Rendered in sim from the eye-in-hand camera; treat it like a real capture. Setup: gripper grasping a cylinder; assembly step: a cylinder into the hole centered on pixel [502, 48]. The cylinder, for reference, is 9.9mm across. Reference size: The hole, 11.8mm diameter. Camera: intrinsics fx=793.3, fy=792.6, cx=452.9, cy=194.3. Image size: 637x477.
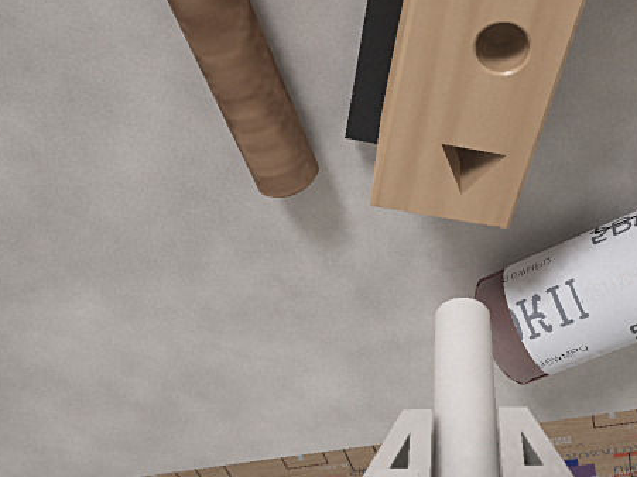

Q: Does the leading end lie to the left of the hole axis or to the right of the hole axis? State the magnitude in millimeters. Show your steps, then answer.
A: Leading end at (462, 317), hole at (502, 48)
Gap along the axis ≈ 54.0 mm
Pushed straight in, it lands at (458, 151)
Its miss has a component of 51.1 px to the left
Scale that way ≈ 4.45 px/mm
Offset = 51.1 / 4.45 = 11.5 mm
Answer: left, 11.5 mm
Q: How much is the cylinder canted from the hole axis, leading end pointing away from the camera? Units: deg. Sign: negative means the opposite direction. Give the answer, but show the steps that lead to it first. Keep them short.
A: If it were straight, the cylinder would be seen about 46° from end-on
It's seen about 46° from end-on
Its rear end leans 46 - 46 = 0°
Answer: 0
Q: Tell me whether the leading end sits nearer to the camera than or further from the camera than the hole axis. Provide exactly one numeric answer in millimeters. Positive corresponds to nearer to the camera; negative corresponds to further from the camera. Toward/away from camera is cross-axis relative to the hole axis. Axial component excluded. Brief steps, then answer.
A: Leading end at (462, 317), hole at (502, 48)
Gap along the axis ≈ 54.0 mm
Pushed straight in, it lands at (458, 151)
Its miss has a component of 98.6 px further from the camera
Scale that way ≈ 3.87 px/mm
Offset = 98.6 / 3.87 = 25.5 mm
Answer: -25.5
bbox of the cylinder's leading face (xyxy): [435, 297, 489, 336]
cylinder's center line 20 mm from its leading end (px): (464, 407)
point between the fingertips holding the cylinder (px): (465, 427)
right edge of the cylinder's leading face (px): (490, 315)
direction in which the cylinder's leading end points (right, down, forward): [-0.01, -0.60, 0.80]
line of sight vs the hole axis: 27°
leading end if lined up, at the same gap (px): (522, 200)
